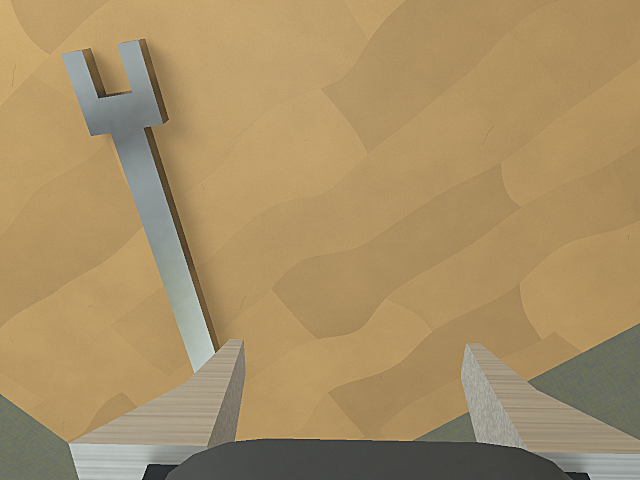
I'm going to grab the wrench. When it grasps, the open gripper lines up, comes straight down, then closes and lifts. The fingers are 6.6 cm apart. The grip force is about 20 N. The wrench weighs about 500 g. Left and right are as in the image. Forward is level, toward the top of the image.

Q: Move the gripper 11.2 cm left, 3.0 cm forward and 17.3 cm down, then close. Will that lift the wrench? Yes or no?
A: No
